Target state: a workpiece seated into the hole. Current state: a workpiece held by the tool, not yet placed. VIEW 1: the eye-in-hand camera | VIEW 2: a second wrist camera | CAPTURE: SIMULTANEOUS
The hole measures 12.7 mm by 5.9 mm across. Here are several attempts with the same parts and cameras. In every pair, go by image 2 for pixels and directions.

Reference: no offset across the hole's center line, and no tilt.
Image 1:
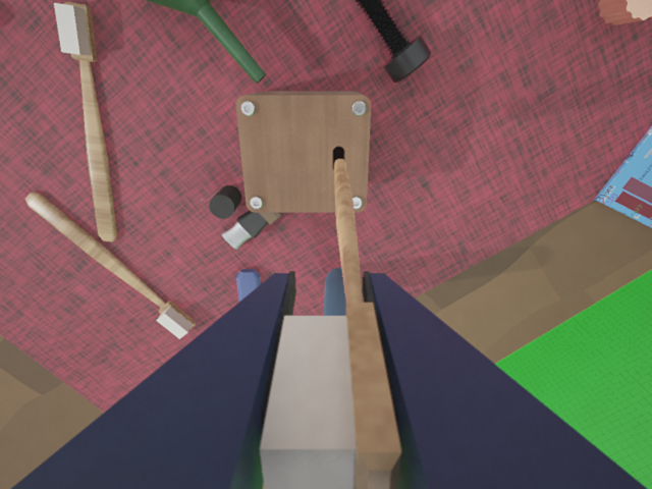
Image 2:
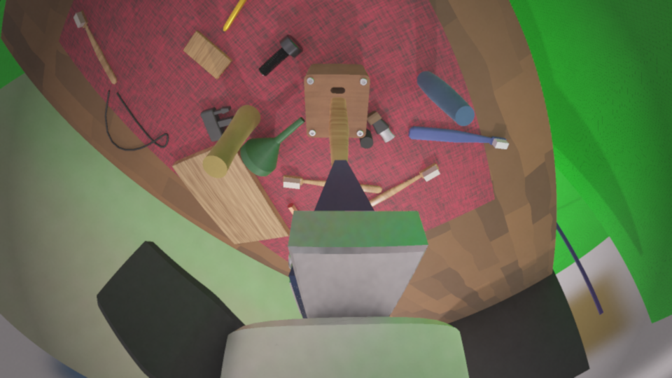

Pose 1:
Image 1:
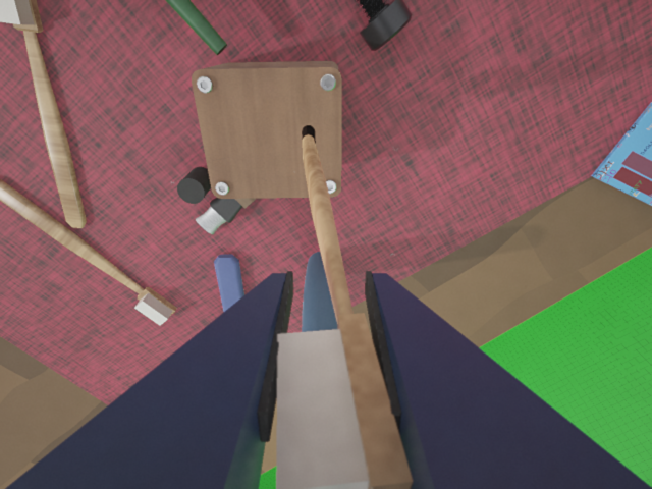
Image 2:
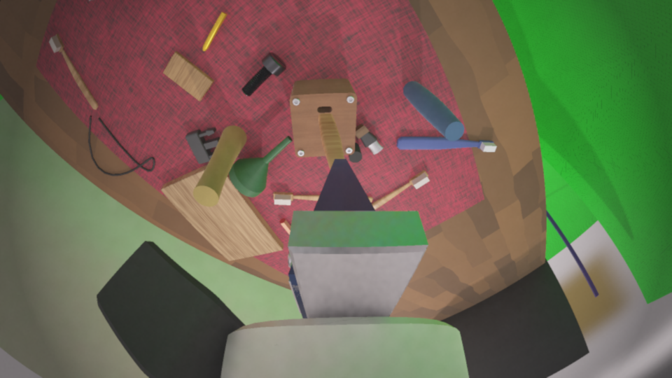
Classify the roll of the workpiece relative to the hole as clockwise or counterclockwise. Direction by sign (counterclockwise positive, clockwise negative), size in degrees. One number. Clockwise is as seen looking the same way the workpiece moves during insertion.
-0.9
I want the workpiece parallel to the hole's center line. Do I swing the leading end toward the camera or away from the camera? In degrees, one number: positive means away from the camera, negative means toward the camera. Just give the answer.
-6.2
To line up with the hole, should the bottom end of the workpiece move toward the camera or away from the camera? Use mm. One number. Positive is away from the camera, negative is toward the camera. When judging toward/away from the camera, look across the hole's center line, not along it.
0
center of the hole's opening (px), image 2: [324, 109]
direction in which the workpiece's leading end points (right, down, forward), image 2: [-0.12, -0.57, 0.81]
